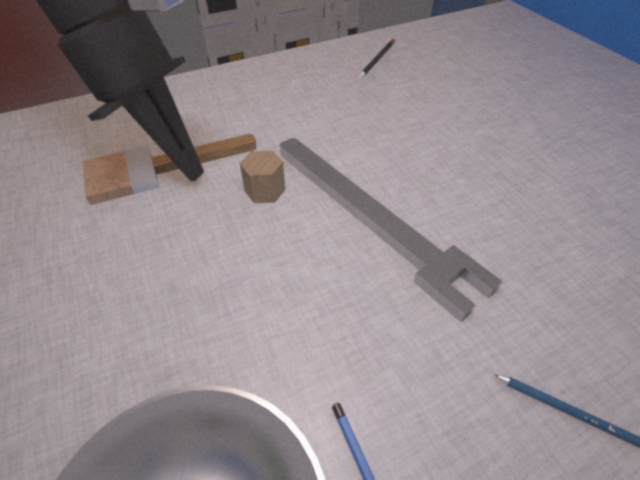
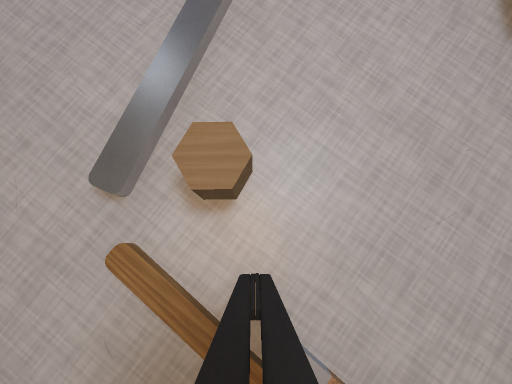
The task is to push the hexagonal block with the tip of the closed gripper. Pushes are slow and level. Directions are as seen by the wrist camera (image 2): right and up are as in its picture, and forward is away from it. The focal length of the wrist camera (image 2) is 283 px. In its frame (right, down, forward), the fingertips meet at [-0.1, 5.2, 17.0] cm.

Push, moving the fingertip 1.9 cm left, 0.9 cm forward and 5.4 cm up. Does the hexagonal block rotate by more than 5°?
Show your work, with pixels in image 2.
The push goes from [255, 278] to [225, 187].
In image 2, it goes mostly up.
The center of mass is at [216, 164].
The push's line passes through the center of mass.
Pushing up, through the center of mass, slides it with almost no turn.
Answer: No

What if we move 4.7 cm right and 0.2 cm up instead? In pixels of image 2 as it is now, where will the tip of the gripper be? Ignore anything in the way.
[333, 275]

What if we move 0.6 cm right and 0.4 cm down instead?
[265, 284]

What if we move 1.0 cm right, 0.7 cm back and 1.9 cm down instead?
[271, 315]
